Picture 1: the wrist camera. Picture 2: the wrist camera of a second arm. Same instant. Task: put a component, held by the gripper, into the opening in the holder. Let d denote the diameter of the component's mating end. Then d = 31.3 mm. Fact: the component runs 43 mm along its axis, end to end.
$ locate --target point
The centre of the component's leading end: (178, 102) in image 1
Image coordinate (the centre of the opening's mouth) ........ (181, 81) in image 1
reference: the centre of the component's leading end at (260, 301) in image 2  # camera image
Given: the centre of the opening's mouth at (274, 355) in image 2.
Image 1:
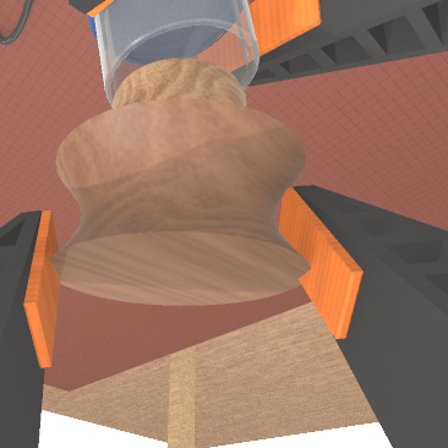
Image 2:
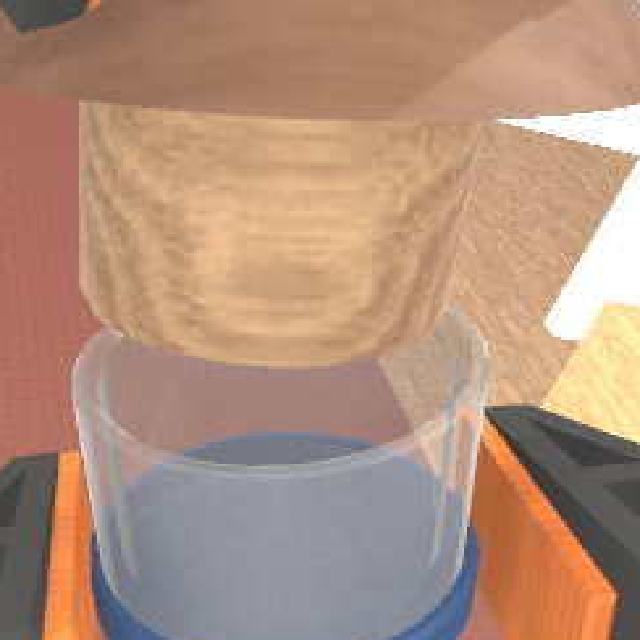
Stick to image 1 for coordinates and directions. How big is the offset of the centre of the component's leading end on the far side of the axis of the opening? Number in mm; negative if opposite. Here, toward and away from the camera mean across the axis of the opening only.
2.1
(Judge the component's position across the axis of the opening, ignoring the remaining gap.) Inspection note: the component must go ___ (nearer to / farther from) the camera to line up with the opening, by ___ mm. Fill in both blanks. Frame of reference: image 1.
Nearer to, 2.1 mm
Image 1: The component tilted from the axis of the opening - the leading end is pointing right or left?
Right
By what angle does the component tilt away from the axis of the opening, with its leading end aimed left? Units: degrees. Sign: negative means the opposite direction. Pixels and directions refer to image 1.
-10
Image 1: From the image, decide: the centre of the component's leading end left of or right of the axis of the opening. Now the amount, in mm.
1.6 mm left
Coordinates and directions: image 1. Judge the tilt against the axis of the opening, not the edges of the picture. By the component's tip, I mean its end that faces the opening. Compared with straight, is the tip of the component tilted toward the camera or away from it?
The tip is tilted 3° away from the camera.
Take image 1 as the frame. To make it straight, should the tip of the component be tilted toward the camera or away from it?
The tip should be tilted 3° toward the camera.
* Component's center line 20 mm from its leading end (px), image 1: (177, 179)
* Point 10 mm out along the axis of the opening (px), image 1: (188, 118)
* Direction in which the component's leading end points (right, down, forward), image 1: [0.04, -0.97, 0.24]
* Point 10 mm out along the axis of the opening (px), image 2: (272, 243)
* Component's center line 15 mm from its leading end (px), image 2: (278, 109)
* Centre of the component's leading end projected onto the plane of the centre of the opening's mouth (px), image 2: (261, 343)
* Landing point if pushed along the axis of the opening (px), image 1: (176, 88)
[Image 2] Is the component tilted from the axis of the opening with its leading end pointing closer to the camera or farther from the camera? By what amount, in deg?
8 degrees closer
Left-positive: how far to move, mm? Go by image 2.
-1.1 mm
